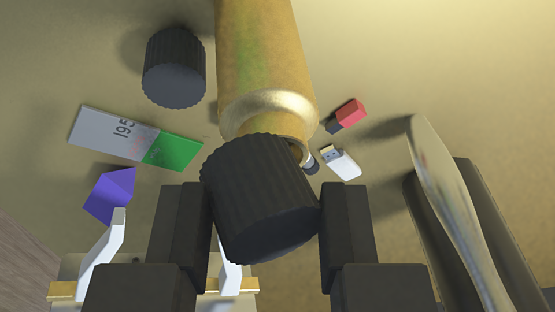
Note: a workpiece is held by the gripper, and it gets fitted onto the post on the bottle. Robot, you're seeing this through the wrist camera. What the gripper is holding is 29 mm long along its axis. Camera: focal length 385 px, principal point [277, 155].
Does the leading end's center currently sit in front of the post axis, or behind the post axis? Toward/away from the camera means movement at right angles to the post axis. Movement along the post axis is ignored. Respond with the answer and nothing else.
in front
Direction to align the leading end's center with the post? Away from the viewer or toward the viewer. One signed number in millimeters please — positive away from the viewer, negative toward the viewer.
6
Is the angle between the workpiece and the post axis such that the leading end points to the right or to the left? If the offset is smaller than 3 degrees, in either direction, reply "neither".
left
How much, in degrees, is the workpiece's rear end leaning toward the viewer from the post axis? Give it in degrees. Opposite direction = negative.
-1.2
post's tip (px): [274, 158]
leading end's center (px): [245, 165]
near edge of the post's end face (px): [273, 137]
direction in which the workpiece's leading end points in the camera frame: [-0.37, -0.75, 0.55]
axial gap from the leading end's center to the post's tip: 6 mm
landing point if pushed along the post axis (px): [244, 153]
